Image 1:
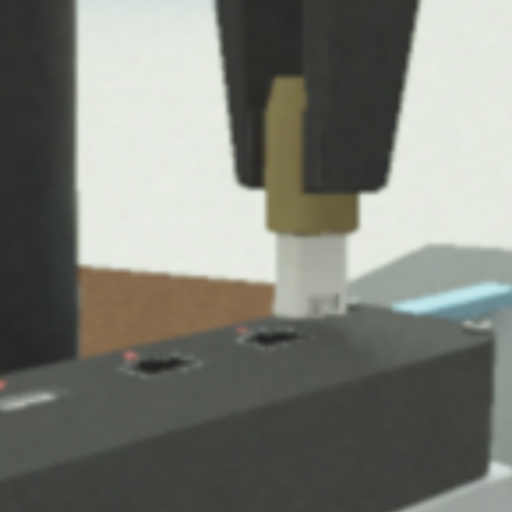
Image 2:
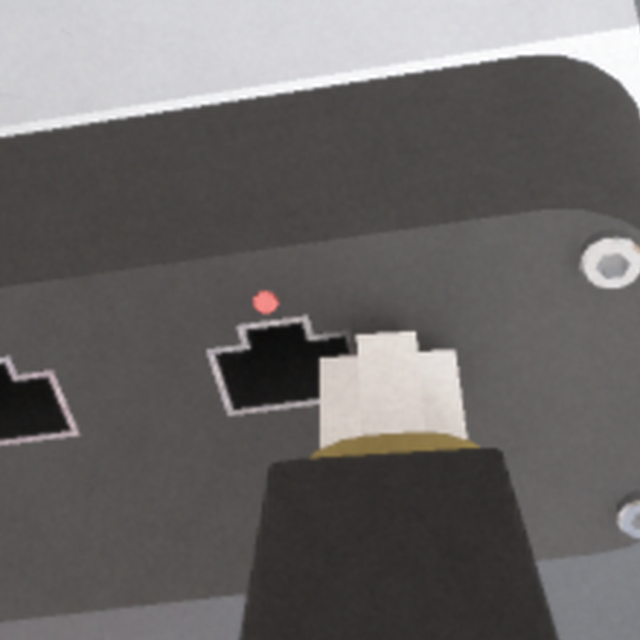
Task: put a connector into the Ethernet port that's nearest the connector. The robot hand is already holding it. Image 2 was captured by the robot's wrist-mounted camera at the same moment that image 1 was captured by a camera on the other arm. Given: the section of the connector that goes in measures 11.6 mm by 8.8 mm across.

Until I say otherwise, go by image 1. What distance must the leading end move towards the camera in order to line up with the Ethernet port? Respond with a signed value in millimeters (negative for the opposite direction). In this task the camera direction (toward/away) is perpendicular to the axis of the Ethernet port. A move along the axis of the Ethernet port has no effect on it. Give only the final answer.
6.8

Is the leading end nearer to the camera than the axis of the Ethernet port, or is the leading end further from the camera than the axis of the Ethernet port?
further

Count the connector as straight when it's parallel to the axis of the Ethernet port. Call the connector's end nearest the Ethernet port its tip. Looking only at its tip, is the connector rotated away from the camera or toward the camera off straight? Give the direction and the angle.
Toward the camera, 5.0°

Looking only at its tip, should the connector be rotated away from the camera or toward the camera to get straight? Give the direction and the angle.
Away from the camera, 5.0°

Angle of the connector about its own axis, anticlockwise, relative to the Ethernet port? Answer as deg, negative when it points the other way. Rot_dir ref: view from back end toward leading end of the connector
-8.1

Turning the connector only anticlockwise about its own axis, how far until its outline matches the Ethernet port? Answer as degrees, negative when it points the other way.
8.1
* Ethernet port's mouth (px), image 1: [275, 338]
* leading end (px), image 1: [310, 314]
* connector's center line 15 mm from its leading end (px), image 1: [312, 232]
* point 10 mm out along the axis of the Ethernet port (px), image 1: [275, 283]
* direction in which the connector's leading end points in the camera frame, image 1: [-0.01, 0.99, 0.16]
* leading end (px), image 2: [389, 382]
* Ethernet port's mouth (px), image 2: [288, 373]
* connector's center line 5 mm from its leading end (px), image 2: [391, 419]
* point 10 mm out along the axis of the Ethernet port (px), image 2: [279, 452]
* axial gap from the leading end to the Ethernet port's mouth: 3.0 mm
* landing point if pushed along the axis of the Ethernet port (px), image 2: [389, 360]
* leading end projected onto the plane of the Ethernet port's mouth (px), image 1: [310, 330]
